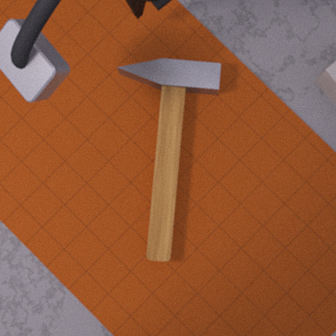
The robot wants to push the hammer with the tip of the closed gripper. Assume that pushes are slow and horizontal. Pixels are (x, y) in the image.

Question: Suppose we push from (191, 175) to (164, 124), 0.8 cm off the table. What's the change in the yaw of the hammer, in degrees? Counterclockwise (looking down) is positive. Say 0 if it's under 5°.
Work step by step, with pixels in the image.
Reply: In the image, it goes mostly up.
The center of mass is at (177, 85).
The push's line passes left of the center of mass.
Pushing up, left of the center of mass, turns it clockwise.
Answer: -22
